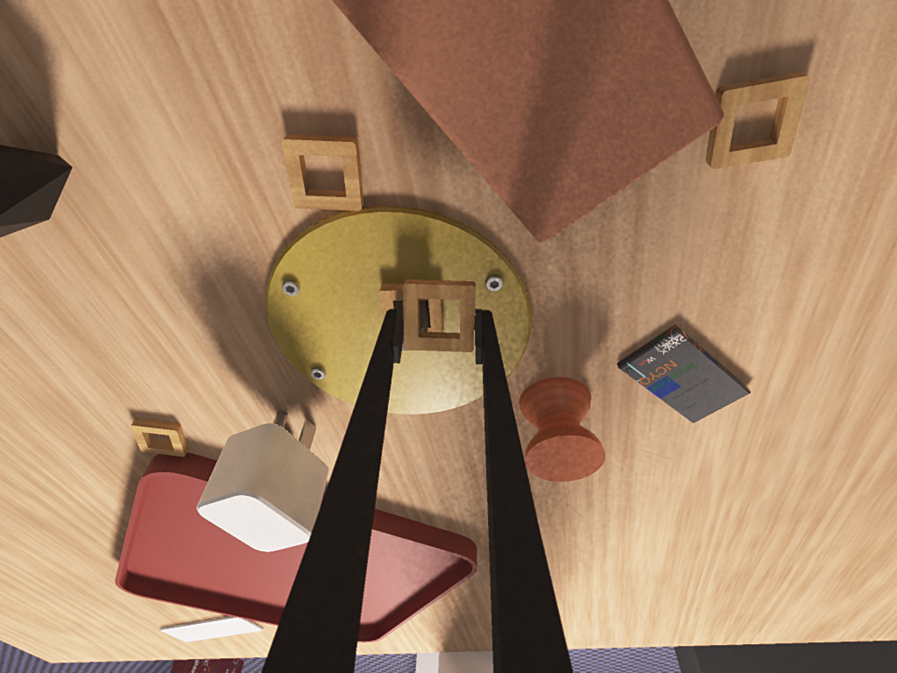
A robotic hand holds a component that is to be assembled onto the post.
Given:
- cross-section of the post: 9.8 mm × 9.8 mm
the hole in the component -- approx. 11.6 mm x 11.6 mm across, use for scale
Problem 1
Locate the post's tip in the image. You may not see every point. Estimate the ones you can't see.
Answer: (408, 341)
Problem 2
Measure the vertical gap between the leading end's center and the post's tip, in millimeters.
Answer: 4.8 mm
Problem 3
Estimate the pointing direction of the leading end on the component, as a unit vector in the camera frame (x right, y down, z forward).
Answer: [0.06, -0.41, 0.91]
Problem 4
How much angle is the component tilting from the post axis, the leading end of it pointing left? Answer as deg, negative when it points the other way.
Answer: -4
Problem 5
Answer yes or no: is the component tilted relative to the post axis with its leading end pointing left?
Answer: no
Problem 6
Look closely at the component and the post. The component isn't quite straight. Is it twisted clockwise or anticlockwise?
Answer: clockwise
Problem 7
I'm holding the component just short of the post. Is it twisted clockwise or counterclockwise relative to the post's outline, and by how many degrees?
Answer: Clockwise, 3 degrees.
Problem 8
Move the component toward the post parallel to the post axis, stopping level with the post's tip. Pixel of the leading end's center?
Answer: (440, 303)
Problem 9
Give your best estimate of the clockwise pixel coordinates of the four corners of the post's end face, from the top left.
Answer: (394, 332), (419, 332), (421, 350), (397, 350)
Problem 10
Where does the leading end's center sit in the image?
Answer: (440, 313)
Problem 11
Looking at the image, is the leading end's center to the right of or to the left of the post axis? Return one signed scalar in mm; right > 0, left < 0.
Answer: 8.4
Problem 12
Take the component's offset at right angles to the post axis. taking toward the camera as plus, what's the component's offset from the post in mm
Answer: +16.2 mm
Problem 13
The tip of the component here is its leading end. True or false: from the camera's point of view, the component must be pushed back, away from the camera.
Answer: True
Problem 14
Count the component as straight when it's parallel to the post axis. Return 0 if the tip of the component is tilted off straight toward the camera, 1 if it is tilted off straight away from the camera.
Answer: 1
